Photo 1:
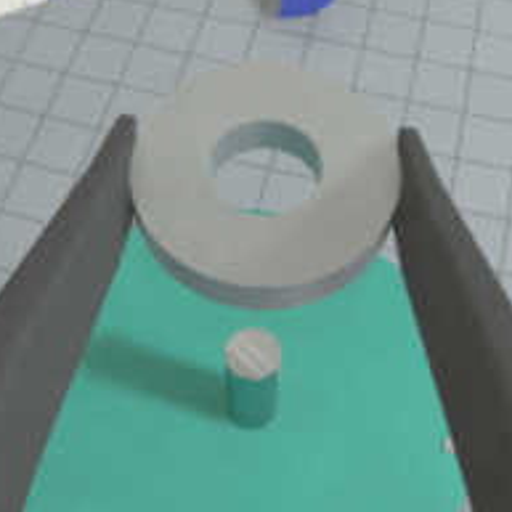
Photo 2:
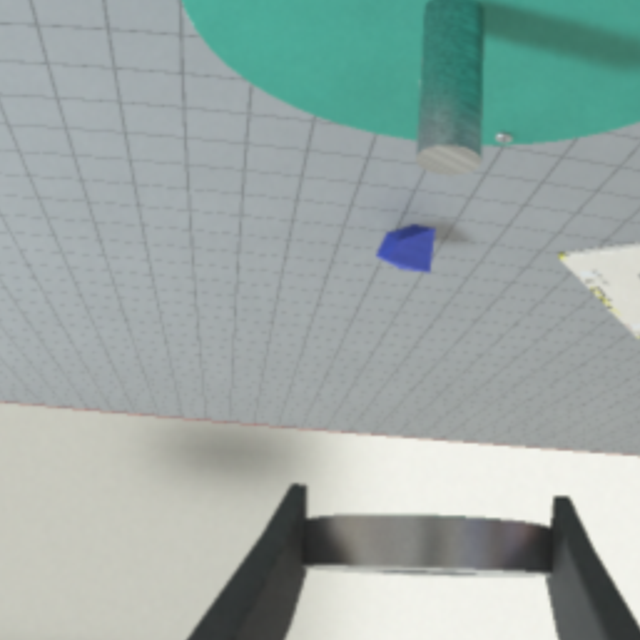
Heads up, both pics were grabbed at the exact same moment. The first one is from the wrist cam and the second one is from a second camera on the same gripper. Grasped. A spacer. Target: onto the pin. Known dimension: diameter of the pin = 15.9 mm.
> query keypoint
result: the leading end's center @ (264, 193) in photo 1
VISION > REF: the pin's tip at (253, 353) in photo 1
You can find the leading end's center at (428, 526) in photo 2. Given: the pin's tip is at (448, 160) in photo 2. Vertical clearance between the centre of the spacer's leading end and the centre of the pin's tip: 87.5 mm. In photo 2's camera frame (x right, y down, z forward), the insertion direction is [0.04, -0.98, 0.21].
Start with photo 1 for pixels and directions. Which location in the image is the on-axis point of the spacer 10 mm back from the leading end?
(265, 166)
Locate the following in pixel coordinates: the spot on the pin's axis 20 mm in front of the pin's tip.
(254, 323)
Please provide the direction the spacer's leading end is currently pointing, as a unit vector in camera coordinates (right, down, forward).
[-0.01, 0.67, 0.74]
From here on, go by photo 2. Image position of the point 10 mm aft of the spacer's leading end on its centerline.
(427, 572)
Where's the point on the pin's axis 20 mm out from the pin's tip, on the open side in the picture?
(445, 236)
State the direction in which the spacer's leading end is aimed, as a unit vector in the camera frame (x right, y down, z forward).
[0.03, -0.98, 0.21]
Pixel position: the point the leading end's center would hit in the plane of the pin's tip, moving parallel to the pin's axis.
(444, 156)
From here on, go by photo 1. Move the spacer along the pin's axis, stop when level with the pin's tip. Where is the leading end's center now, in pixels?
(257, 359)
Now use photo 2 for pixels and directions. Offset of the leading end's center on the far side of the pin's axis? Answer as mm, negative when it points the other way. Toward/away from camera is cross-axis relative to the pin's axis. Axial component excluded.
-1.8
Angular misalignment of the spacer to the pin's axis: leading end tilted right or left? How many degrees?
0.7° left
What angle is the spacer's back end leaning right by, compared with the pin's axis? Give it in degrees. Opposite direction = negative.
0.7
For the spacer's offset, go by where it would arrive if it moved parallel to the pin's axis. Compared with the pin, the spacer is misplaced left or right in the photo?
Left
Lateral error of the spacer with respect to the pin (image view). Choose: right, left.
Left
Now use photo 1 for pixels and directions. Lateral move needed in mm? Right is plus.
-1.1 mm
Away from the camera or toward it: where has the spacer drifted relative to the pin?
Toward it
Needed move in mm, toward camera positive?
-1.8 mm
